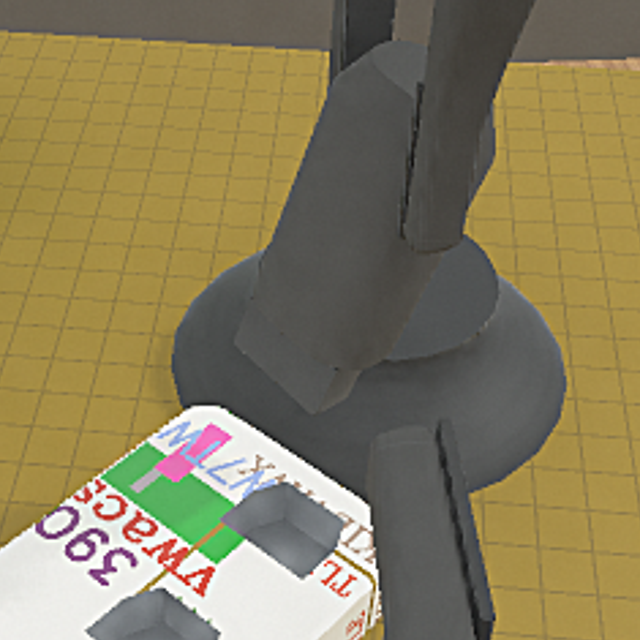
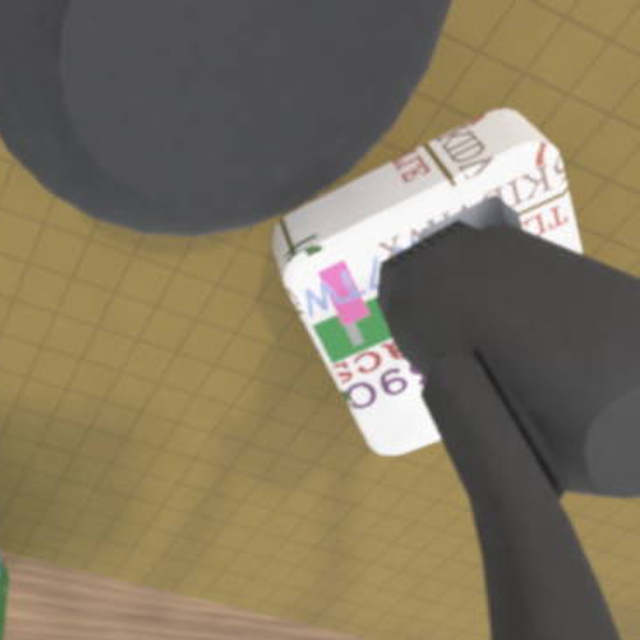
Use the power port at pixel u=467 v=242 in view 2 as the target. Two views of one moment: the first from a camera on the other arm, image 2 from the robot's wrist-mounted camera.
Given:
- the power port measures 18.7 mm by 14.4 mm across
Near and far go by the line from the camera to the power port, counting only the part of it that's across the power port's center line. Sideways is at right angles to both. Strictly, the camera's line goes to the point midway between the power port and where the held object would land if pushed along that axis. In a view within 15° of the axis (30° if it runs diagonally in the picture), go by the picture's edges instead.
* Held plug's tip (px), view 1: (300, 365)
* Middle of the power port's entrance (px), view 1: (288, 524)
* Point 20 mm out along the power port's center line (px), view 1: (293, 443)
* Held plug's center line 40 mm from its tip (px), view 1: (396, 158)
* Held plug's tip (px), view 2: (432, 278)
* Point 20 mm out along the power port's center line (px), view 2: (509, 304)
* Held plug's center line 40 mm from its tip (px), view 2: (592, 380)
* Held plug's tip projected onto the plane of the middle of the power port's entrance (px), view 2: (393, 213)
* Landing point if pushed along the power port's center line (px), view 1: (295, 454)

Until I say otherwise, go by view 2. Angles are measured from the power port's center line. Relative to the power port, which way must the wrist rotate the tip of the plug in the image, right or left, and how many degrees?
Right, 13.2 degrees

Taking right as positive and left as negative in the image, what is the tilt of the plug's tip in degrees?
-13.2°

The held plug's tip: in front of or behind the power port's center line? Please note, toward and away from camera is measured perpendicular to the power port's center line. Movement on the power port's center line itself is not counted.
In front

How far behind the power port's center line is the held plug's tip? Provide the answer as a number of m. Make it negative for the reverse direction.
-0.0144

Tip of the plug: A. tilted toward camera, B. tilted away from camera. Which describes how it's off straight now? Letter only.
B
